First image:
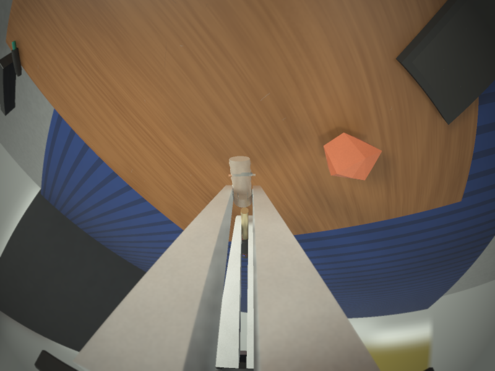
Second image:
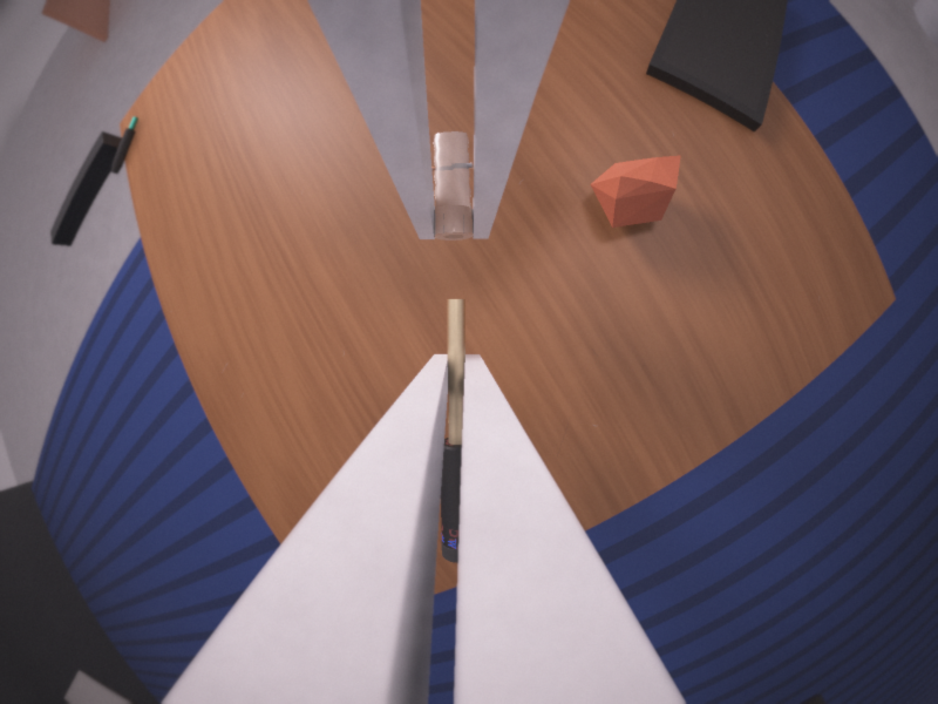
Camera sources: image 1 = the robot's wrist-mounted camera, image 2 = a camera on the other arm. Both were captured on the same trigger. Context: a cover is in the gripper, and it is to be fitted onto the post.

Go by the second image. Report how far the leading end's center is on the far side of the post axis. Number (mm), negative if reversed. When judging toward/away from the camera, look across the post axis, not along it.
-3.5
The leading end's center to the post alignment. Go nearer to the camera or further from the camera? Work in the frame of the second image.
further
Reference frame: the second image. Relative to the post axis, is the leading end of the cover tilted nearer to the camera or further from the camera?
nearer
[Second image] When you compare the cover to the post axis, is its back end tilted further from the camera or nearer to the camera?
further
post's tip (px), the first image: [244, 210]
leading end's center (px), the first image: [243, 200]
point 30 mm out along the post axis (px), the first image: [243, 183]
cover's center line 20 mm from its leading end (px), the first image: [241, 177]
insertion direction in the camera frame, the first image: [0.00, 0.61, 0.79]
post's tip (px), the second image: [456, 299]
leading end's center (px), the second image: [454, 236]
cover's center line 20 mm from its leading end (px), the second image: [452, 173]
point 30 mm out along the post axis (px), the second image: [456, 201]
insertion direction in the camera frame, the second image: [0.00, 0.99, 0.13]
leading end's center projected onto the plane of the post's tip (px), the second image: [454, 299]
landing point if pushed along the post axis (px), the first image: [243, 215]
